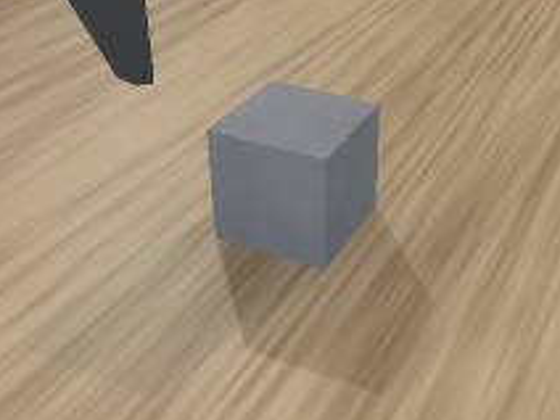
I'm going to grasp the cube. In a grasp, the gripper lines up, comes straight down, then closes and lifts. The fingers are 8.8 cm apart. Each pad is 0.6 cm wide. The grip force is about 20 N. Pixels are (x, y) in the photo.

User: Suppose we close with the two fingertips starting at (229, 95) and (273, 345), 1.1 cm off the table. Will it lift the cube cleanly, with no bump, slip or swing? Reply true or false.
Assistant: false
